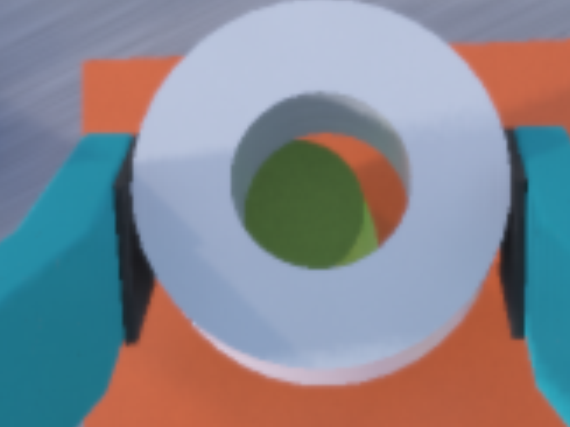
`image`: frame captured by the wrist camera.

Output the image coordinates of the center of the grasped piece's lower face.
(326, 213)
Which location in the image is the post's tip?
(293, 209)
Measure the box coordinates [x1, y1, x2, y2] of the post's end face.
[223, 139, 364, 279]
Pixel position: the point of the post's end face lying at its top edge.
(294, 139)
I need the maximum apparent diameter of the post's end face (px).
142 px
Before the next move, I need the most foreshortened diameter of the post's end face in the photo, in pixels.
139 px
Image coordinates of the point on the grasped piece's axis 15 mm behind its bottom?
(321, 184)
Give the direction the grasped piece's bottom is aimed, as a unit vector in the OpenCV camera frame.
[0.02, 0.21, 0.98]
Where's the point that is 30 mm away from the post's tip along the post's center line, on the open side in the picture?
(264, 163)
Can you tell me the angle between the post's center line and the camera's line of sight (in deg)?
10°
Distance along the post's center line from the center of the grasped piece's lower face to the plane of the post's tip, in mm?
Can't tell exactly when looking along the axis: probably 0 to 18 mm. A side view would help.
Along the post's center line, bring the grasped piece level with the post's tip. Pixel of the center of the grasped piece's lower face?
(327, 215)
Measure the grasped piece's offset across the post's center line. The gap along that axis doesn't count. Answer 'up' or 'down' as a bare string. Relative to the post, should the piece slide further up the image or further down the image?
up
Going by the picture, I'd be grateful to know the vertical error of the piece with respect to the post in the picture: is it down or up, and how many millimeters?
Down, 0.8 mm
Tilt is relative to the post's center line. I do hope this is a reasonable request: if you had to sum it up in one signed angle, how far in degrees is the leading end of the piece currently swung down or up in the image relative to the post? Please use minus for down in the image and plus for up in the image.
-3°
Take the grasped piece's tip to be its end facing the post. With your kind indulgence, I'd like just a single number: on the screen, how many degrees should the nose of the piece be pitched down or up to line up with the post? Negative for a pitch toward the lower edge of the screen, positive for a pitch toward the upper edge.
+3°
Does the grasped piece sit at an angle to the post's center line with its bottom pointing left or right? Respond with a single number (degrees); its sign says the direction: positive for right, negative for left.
-2
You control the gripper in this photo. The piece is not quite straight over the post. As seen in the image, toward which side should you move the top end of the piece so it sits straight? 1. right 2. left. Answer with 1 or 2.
2
